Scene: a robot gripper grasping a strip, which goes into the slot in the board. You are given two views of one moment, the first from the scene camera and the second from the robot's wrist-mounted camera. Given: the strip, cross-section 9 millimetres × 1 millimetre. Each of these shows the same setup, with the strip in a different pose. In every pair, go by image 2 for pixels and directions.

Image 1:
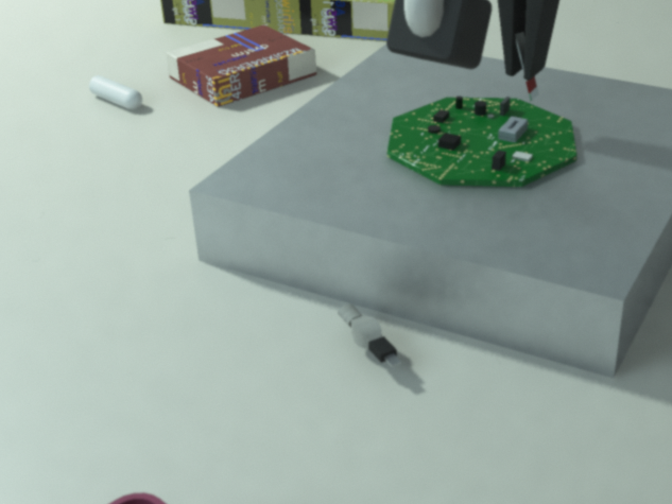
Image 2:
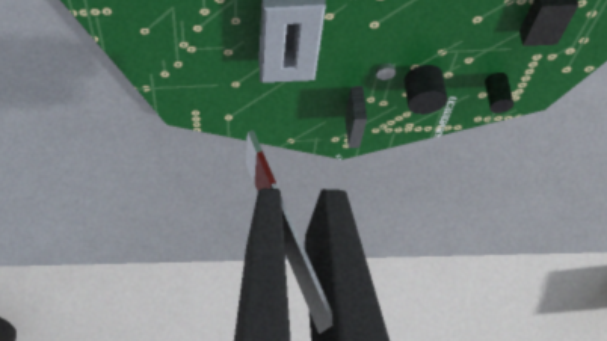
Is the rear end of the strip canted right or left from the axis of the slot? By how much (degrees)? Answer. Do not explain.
18 degrees right

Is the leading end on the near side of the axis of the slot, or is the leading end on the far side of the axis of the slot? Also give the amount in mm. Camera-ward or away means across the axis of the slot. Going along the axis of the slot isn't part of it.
9.3 mm to the far side

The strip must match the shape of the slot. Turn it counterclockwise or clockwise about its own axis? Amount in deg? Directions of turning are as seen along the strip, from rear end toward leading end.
1 degree counterclockwise

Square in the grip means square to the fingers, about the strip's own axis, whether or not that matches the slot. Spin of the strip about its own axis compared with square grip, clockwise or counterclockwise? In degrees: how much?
4 degrees counterclockwise

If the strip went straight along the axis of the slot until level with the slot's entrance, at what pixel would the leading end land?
(247, 90)

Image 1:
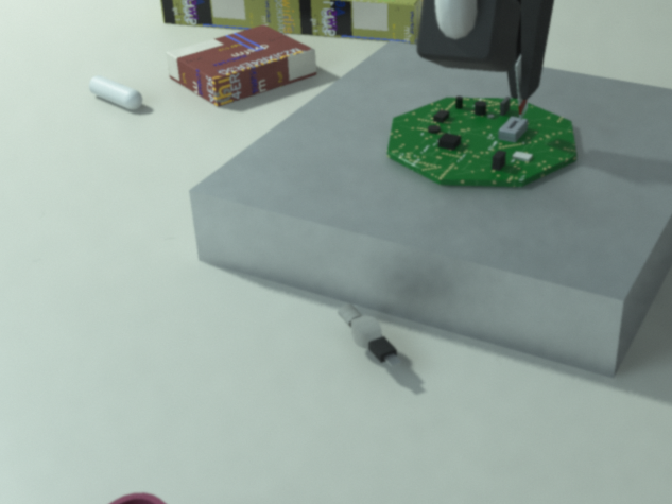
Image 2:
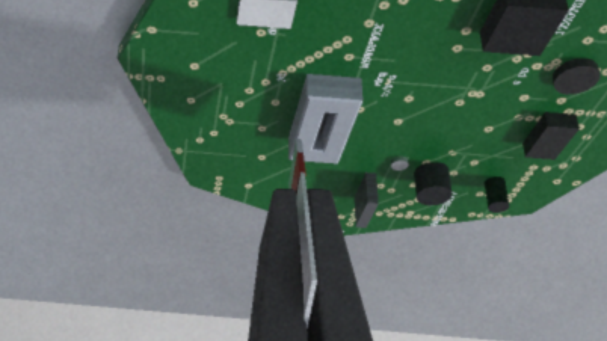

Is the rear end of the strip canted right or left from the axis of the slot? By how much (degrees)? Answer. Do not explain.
3 degrees right

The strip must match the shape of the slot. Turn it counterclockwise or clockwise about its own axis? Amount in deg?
2 degrees clockwise

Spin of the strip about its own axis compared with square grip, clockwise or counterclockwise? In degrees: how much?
2 degrees clockwise

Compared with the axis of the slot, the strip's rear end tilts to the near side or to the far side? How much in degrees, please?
21 degrees to the near side

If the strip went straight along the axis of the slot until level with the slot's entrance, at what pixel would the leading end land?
(294, 131)

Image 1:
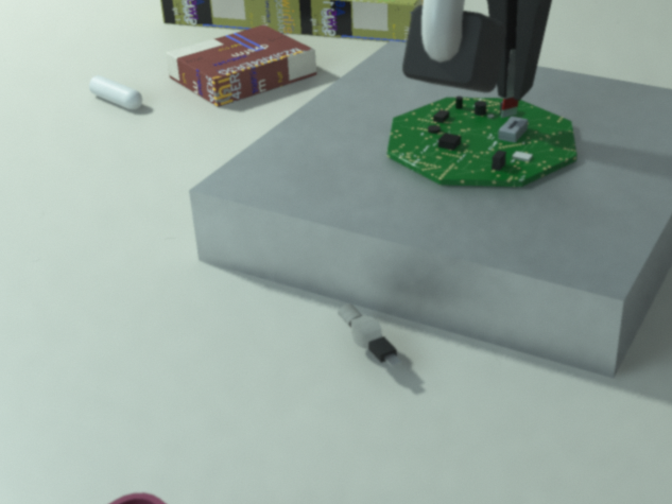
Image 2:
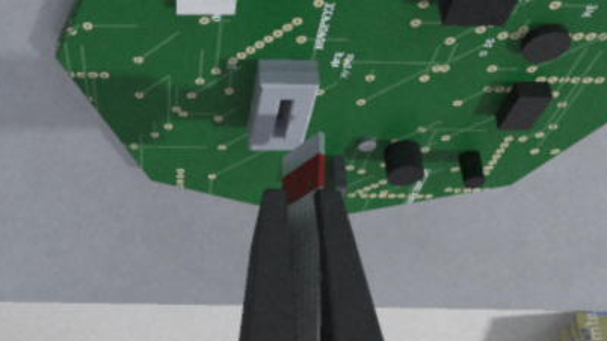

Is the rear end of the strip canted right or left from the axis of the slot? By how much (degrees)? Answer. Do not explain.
5 degrees left

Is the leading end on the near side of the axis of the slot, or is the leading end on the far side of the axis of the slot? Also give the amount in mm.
3.1 mm to the far side

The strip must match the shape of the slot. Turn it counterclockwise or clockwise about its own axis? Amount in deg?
30 degrees counterclockwise

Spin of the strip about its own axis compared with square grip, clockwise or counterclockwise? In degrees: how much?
30 degrees clockwise

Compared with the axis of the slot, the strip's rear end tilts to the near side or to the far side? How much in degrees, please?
1 degree to the near side

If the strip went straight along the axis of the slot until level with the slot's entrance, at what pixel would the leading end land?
(301, 130)

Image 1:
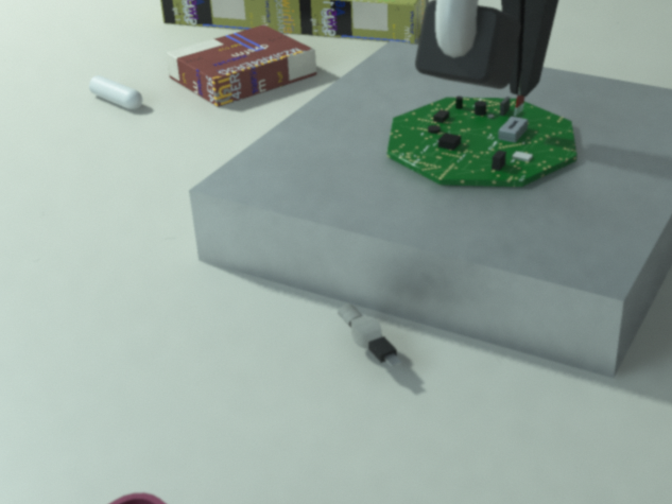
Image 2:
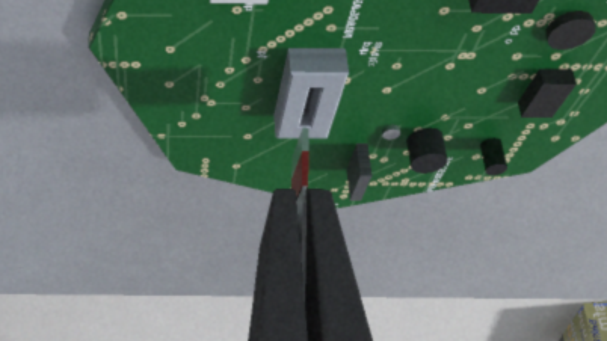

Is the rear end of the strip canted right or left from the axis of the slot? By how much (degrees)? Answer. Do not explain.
5 degrees left

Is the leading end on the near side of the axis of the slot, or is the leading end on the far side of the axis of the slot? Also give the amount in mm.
0.1 mm to the far side

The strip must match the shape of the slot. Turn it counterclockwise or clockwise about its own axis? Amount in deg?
1 degree counterclockwise

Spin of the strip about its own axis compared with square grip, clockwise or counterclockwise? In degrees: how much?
1 degree clockwise

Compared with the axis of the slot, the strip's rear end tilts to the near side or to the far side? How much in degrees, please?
4 degrees to the far side

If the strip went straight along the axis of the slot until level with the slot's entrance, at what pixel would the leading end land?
(297, 110)

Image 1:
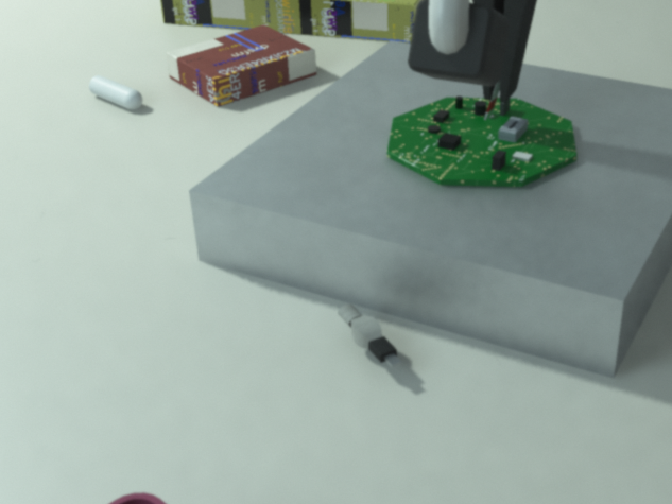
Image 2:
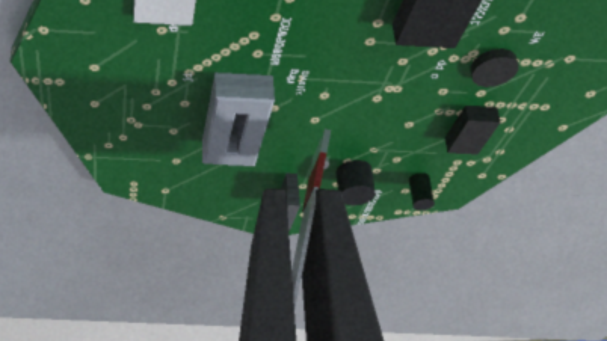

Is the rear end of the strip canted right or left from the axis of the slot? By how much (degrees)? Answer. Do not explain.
14 degrees left

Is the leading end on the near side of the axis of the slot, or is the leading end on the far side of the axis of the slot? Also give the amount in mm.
3.0 mm to the far side

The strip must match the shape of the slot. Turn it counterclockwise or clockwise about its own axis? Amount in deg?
2 degrees clockwise

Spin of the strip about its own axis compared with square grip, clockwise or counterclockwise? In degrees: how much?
1 degree clockwise

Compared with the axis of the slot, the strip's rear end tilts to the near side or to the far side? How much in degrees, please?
5 degrees to the far side

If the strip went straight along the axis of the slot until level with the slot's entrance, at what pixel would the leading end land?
(321, 138)
